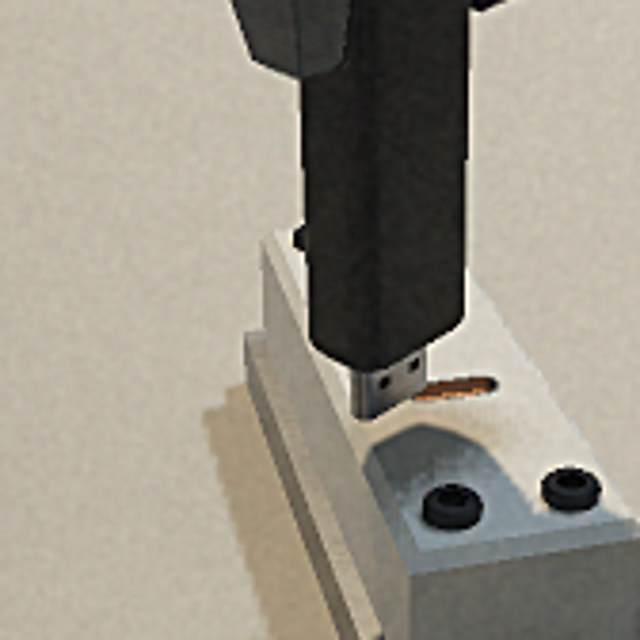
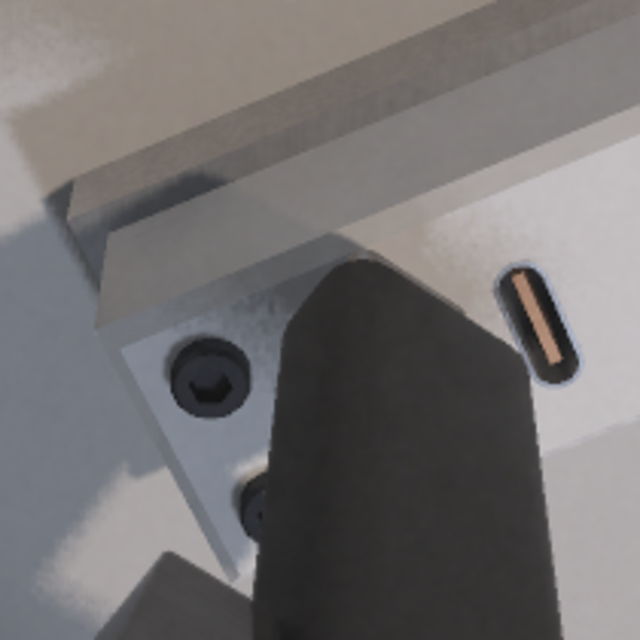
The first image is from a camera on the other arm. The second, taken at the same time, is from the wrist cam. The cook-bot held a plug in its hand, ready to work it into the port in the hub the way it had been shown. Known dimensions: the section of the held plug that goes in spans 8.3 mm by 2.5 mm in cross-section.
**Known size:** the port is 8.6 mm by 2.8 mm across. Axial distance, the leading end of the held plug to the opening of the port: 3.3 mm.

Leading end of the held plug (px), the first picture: (389, 400)
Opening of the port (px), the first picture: (450, 388)
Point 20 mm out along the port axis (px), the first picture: (456, 185)
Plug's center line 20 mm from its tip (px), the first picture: (386, 193)
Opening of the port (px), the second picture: (539, 325)
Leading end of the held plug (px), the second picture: (405, 293)
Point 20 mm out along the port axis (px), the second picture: (600, 529)
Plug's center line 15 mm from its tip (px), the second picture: (406, 439)
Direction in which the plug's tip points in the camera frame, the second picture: [0.01, -0.28, 0.96]
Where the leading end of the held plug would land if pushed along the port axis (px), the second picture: (401, 265)
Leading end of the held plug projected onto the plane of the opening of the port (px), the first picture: (389, 433)
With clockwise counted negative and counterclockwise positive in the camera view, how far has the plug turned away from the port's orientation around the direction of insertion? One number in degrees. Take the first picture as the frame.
+32°
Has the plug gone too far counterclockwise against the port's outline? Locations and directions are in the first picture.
Yes
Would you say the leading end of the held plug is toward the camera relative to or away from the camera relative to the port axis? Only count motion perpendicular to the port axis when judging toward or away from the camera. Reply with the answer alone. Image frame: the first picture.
Toward
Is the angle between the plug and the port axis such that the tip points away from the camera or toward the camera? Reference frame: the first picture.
Away
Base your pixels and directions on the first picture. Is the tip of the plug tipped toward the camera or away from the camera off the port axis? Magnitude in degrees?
5 degrees away
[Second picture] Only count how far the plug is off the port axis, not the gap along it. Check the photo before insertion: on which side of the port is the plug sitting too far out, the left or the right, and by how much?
The left, 7.3 mm
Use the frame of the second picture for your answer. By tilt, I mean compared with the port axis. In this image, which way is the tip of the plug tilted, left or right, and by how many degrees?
Right, 4 degrees
